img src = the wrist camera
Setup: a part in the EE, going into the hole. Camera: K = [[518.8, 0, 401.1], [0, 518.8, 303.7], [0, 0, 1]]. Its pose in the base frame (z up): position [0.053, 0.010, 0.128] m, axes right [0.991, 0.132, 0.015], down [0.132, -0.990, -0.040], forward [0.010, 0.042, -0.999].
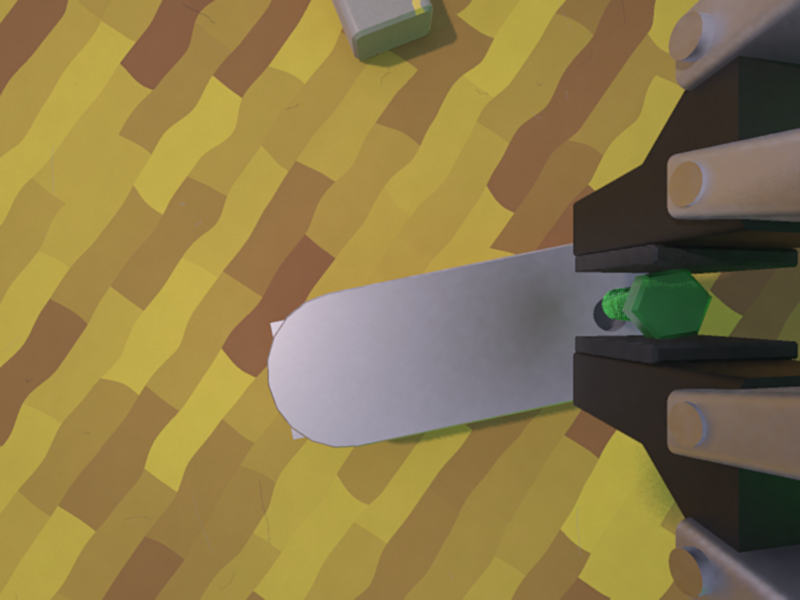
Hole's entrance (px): (610, 314)
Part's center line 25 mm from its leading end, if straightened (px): (695, 296)
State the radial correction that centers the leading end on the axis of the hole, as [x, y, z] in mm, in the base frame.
[3.5, -1.2, 0.0]
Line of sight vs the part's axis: 15 deg
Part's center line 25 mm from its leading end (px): (669, 304)
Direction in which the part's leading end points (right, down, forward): [0.13, 0.00, 0.99]
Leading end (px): (617, 304)
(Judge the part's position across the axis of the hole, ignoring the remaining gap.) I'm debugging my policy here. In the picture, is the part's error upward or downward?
Upward
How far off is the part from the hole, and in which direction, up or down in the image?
2 mm up
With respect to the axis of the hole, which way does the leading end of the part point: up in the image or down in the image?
Up
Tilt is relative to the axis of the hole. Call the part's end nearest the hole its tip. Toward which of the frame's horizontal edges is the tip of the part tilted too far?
Toward the top edge
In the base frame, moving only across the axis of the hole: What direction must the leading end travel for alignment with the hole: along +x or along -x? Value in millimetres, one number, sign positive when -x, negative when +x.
-3
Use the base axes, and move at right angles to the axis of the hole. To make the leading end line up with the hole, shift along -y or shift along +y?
-y
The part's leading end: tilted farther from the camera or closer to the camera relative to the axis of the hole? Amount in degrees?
Farther, 8 deg
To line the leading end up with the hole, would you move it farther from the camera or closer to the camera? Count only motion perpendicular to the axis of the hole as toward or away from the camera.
Farther
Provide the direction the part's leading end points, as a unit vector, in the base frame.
[0.14, 0.06, -0.99]
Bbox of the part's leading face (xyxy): [602, 288, 634, 319]
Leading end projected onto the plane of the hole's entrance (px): (594, 306)
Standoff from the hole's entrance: 11 mm
